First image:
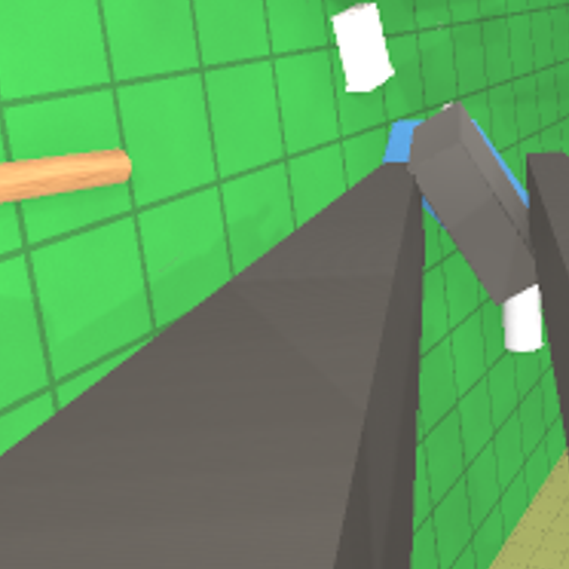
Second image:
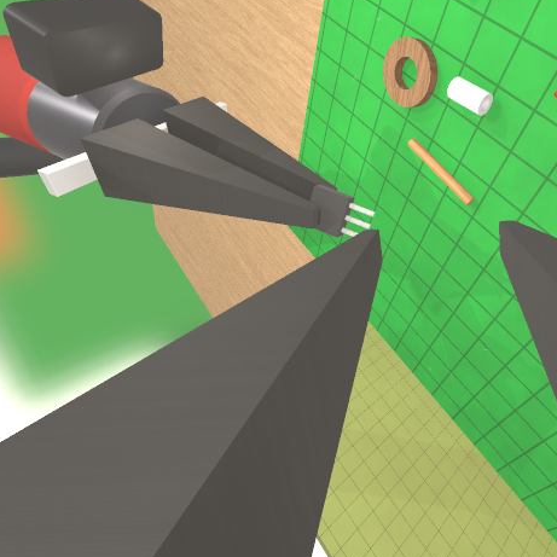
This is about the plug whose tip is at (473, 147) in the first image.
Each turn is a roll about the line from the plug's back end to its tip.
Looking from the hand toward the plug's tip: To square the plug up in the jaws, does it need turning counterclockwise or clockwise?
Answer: clockwise
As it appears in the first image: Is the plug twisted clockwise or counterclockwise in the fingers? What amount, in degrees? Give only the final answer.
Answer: 27° counterclockwise
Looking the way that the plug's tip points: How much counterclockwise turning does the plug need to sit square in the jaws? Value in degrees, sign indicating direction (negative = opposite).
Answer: -27
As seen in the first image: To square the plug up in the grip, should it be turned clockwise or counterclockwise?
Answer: clockwise
